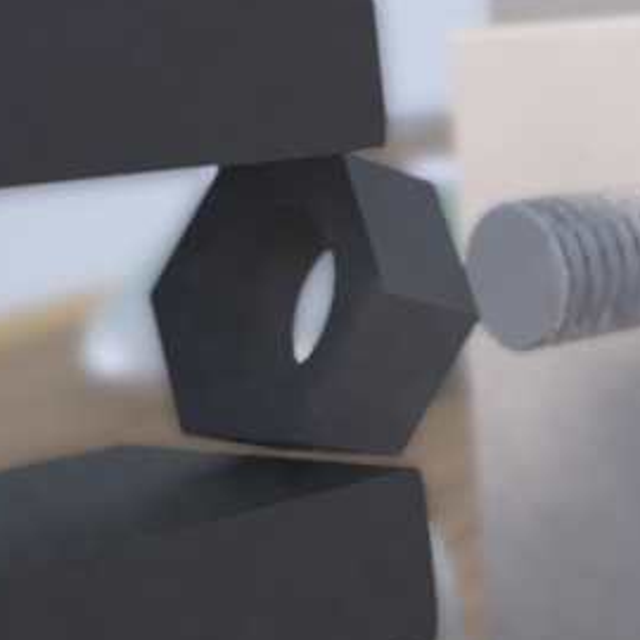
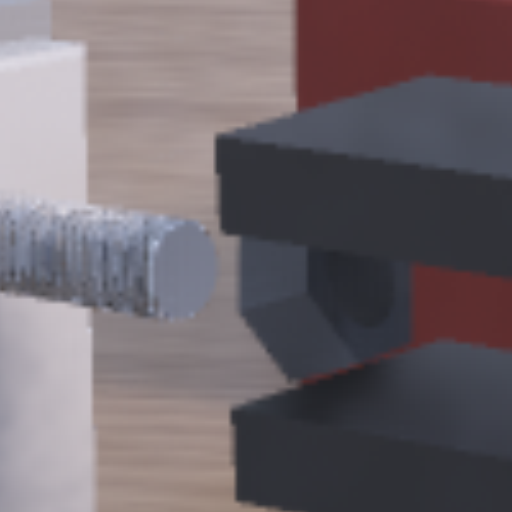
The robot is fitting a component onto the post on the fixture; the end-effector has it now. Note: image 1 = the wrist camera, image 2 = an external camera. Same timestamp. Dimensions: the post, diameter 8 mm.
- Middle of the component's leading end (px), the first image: (362, 318)
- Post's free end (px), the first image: (510, 277)
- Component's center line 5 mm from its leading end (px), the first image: (288, 300)
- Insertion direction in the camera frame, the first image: [0.70, -0.05, 0.71]
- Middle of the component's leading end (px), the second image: (288, 292)
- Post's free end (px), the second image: (184, 271)
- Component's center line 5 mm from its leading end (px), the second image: (341, 277)
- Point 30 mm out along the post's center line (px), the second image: (477, 319)
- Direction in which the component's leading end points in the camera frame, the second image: [-0.77, 0.14, 0.62]
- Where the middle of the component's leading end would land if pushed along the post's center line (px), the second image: (192, 276)
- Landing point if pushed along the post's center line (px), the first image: (521, 288)
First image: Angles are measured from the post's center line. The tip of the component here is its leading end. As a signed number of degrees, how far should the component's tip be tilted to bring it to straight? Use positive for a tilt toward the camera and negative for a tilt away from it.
+13°
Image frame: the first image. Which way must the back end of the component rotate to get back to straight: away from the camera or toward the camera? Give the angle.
Away from the camera, 13°
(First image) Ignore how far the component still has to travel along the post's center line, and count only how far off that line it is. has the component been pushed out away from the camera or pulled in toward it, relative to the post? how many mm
pulled in toward the camera, 1 mm
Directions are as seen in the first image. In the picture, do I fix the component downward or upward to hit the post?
Fix it upward in the picture.
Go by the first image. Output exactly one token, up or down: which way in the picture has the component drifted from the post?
down
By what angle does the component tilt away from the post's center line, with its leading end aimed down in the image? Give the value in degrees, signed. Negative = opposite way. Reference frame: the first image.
17
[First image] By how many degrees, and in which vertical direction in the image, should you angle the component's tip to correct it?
17° up
